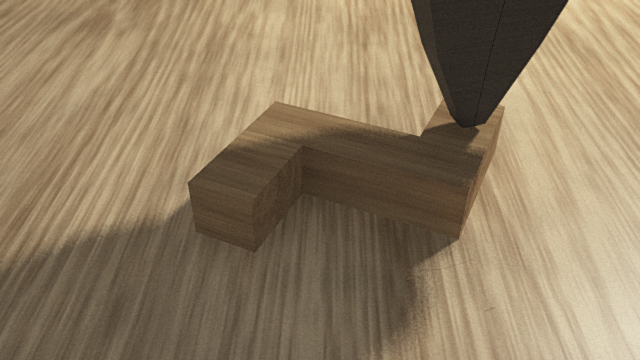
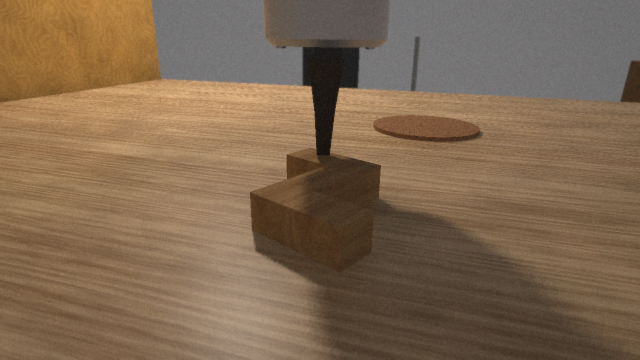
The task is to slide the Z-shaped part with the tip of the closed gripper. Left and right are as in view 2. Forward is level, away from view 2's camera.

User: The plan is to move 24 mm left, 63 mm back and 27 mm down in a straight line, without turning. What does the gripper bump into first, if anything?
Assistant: The Z-shaped part
